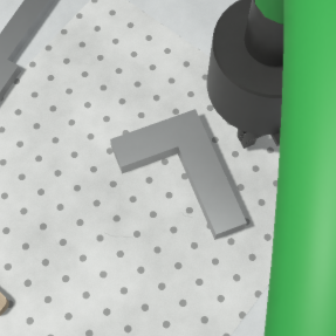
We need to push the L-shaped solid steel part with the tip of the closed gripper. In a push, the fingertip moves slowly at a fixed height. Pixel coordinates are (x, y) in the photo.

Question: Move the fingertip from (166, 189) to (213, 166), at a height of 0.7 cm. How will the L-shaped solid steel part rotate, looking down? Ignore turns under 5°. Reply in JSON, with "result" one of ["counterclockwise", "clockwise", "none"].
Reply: {"result": "counterclockwise"}
